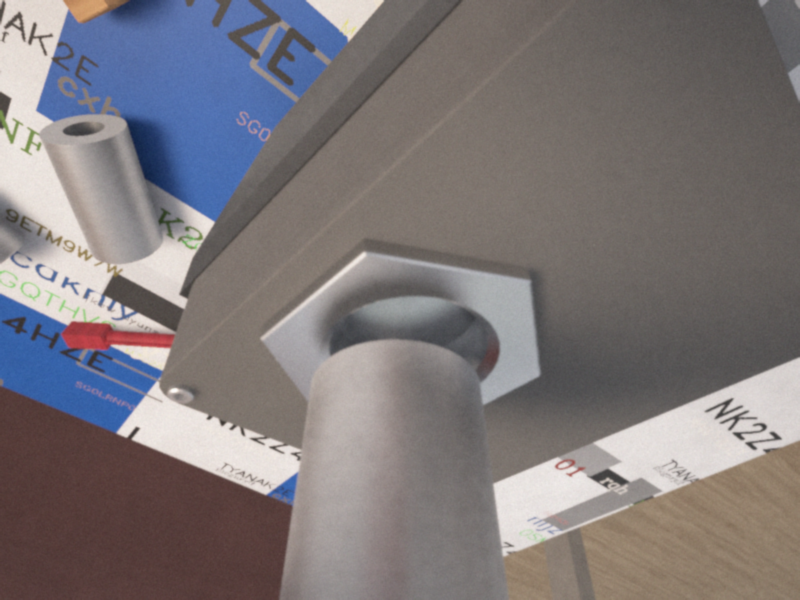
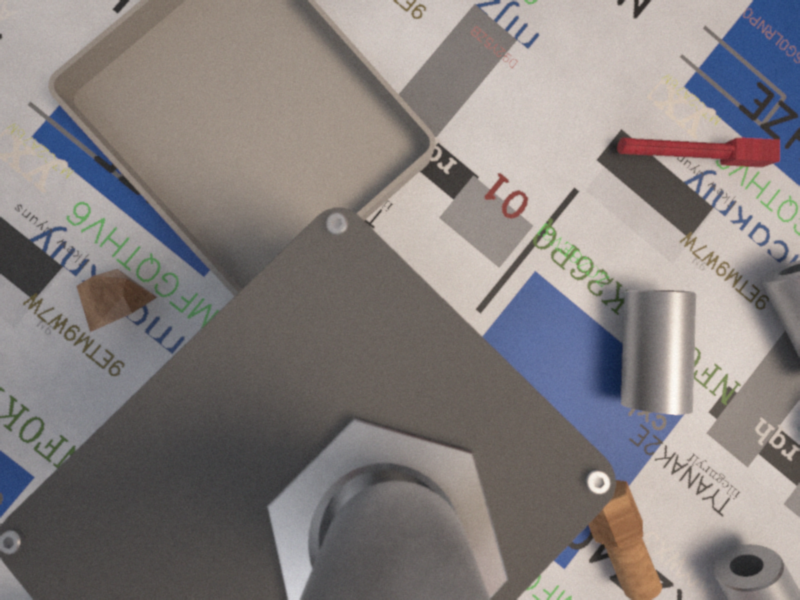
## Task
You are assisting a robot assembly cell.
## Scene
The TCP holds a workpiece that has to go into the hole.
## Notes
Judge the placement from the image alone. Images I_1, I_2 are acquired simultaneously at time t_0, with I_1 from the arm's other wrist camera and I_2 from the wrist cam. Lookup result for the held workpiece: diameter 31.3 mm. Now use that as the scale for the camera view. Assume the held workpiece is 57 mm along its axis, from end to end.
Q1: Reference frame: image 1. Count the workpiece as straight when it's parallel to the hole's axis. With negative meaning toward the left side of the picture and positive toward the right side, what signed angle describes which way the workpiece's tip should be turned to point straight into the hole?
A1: -3°
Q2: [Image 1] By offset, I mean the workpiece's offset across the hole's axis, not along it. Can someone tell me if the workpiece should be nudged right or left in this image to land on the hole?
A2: It should be nudged right.
